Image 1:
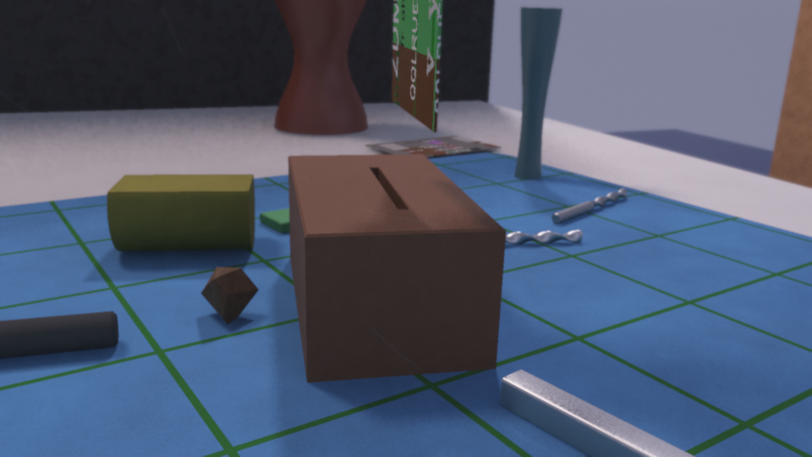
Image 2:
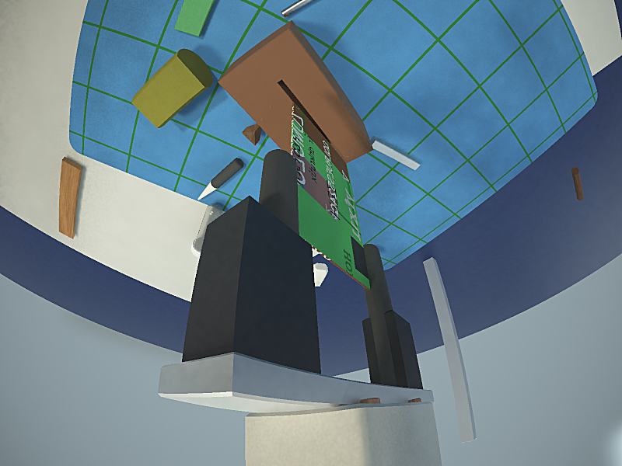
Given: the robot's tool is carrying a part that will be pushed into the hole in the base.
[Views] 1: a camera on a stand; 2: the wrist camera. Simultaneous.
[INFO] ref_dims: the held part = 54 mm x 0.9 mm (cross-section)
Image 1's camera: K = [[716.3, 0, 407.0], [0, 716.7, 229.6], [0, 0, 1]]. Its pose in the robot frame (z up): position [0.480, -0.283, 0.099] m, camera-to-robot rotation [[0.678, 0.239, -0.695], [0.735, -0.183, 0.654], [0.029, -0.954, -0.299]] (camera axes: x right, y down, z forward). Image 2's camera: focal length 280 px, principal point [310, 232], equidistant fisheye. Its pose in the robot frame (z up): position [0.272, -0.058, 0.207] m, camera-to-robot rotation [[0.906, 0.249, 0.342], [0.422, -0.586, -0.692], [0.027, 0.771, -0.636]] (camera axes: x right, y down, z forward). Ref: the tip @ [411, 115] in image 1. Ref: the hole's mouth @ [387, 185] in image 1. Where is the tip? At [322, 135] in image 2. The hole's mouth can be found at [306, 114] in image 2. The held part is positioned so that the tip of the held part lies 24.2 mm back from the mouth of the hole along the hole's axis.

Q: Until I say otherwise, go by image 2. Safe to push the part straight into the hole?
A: No. Twist the part 2° clockwise, as seen from its rear end. Shift the part 8.6 mm left and 2.7 mm closer to the camera. Then slide it straight in.
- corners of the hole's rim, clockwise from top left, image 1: [369, 167], [378, 167], [409, 208], [398, 209]
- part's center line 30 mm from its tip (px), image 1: [414, 14]
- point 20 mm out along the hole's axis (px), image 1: [388, 125]
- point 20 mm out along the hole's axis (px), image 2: [306, 129]
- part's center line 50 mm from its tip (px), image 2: [329, 196]
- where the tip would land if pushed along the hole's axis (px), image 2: [320, 117]
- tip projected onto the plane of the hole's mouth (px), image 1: [409, 190]
